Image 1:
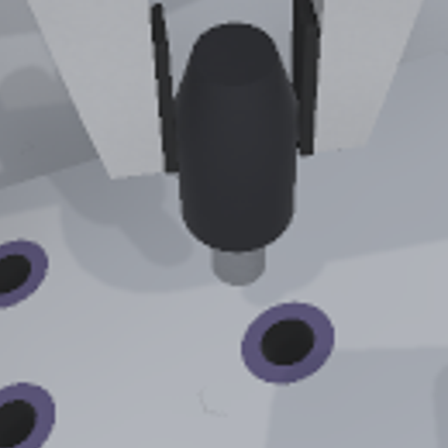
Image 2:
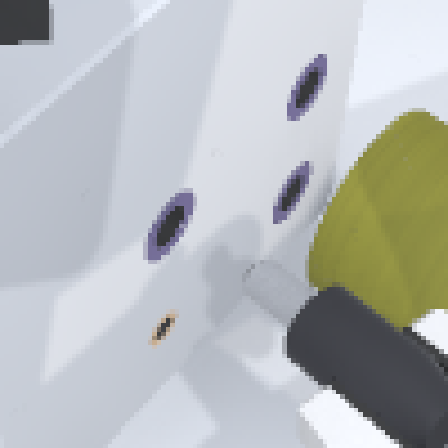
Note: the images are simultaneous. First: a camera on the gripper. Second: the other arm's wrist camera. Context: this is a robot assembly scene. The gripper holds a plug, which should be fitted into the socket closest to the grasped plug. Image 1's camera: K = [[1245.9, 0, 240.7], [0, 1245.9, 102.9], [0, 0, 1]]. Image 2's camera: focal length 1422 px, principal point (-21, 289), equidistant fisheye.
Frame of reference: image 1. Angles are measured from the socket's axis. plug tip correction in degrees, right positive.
12
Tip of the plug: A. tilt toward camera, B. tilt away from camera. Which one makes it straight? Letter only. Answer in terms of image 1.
A
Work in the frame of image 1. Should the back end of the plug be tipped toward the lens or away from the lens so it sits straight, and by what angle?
Away from the lens, 10°
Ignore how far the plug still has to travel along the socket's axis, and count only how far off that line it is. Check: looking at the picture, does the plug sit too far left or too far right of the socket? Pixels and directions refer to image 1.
Too far left
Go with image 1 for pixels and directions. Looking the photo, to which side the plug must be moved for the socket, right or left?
Right
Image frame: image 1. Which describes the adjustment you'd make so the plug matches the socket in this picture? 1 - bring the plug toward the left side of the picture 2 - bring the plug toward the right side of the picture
2
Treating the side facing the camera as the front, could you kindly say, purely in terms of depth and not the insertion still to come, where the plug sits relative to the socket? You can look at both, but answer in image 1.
Behind it
